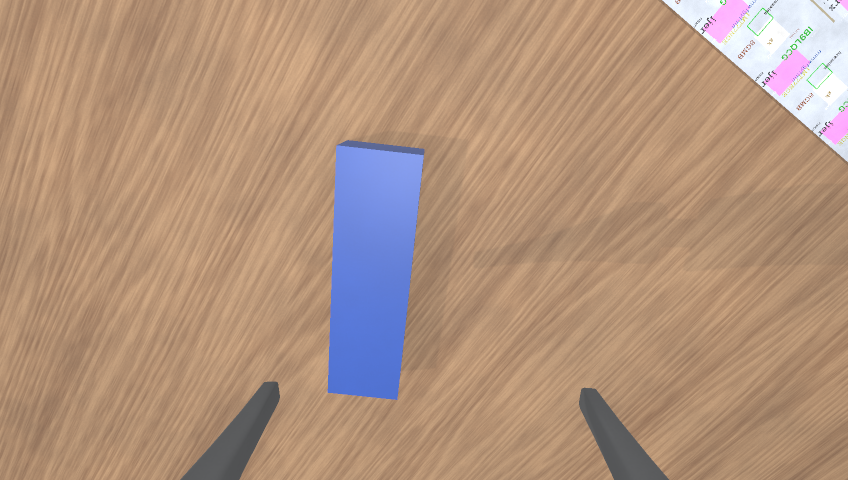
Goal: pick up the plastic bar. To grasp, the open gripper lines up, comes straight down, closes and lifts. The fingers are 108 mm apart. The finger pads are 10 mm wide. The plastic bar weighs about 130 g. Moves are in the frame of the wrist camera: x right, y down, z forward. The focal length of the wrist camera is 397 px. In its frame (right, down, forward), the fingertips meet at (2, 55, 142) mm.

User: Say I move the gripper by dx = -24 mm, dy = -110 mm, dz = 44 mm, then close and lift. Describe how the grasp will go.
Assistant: The fingers miss it, and close on air.

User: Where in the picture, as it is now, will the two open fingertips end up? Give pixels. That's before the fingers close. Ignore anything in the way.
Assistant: (263, 121) and (492, 123)

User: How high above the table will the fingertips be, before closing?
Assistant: 15 mm

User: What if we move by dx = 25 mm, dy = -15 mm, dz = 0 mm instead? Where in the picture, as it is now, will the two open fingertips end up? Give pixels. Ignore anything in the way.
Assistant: (348, 348) and (650, 354)

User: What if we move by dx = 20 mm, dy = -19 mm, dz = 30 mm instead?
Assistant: (351, 320) and (600, 325)

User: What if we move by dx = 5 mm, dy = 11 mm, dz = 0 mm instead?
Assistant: (293, 421) and (594, 428)
